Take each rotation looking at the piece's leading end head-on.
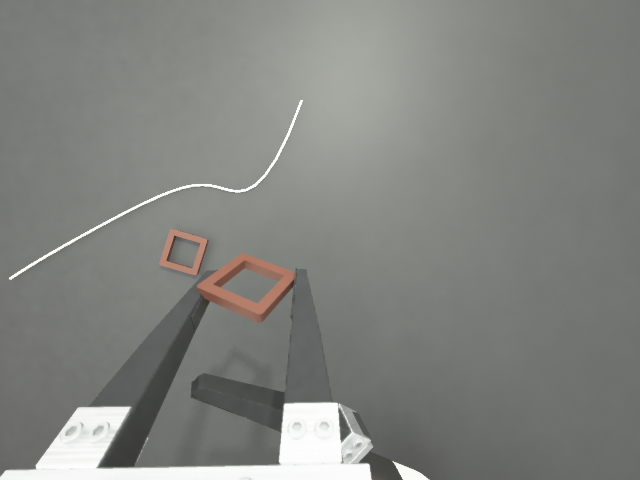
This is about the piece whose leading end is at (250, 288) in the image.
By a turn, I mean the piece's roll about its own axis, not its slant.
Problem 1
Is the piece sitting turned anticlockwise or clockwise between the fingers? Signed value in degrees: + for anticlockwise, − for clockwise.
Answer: 24
